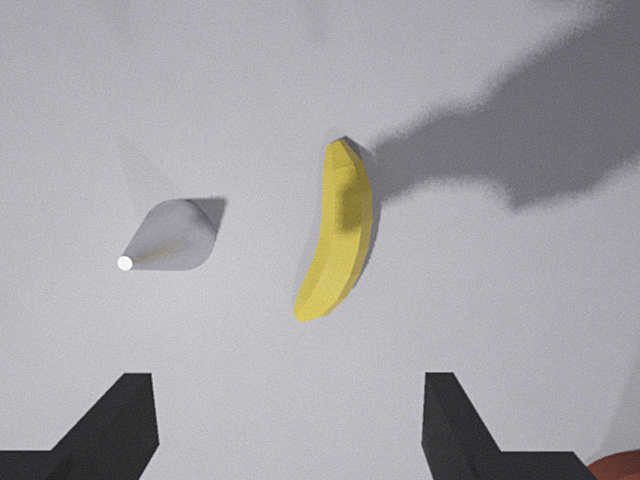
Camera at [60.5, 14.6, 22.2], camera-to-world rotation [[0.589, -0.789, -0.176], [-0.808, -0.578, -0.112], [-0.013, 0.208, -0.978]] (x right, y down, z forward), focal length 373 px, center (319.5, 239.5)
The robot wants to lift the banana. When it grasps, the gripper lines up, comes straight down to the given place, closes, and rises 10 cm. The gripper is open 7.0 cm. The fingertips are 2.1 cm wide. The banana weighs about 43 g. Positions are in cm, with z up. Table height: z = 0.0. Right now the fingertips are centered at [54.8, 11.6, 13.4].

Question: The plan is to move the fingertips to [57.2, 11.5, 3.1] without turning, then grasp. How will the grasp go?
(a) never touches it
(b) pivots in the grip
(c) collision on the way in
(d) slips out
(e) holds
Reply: a
